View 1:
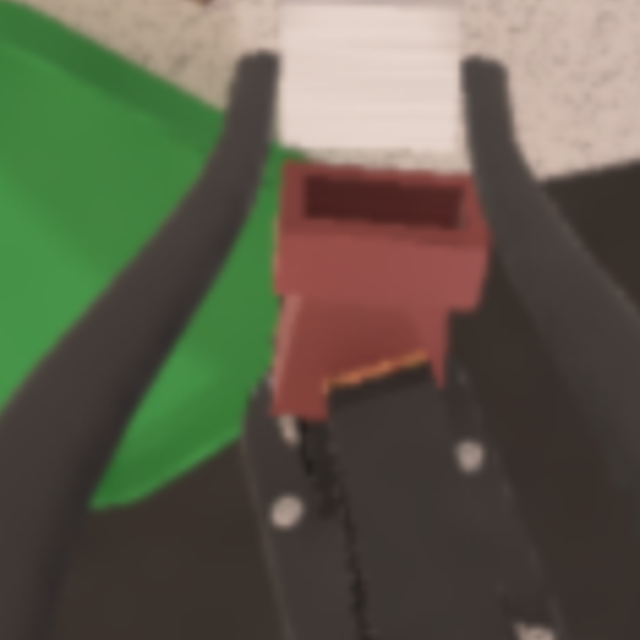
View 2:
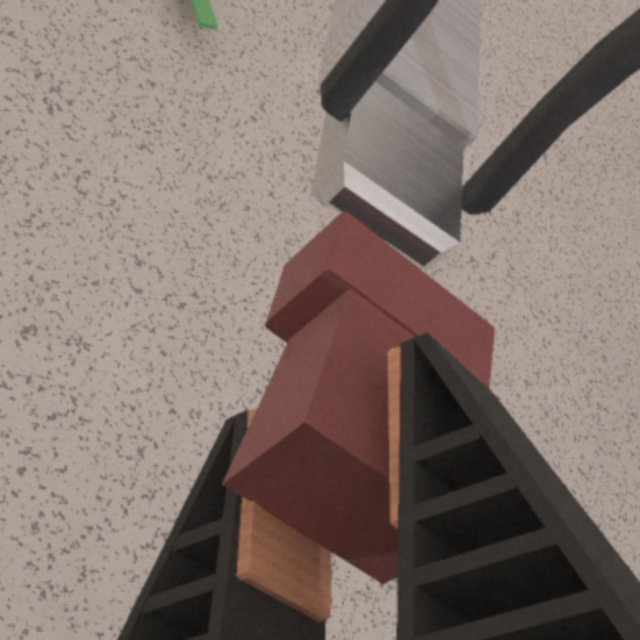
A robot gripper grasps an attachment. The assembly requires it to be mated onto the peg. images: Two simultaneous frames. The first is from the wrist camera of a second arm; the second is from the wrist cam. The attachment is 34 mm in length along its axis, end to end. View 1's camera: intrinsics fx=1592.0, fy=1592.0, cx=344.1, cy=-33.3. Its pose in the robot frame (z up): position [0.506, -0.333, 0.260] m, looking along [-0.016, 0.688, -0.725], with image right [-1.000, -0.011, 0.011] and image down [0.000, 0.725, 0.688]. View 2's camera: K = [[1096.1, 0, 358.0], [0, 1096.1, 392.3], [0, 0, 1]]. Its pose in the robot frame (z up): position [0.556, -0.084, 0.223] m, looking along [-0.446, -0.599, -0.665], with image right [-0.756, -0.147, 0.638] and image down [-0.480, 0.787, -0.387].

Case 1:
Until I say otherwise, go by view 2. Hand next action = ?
Swing the attachment's rear end 4° right and 3° away from the camera, pivoting on its leading end. Move the attachment 0.0016 m left and 0.0017 m towards the camera. Then push it straight on.

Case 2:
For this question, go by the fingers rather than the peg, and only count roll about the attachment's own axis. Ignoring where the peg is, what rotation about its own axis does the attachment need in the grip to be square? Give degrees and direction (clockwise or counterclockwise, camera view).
15° clockwise
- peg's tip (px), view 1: (368, 137)
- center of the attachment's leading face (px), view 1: (384, 202)
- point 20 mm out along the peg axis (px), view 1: (365, 251)
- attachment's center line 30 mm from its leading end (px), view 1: (359, 356)
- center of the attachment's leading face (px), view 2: (390, 297)
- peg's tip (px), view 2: (385, 227)
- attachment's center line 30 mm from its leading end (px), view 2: (353, 477)
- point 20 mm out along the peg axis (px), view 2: (374, 335)
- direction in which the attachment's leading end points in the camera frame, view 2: [0.15, -0.70, 0.70]
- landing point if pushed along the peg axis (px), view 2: (396, 238)
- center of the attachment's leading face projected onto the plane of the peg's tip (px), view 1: (387, 135)
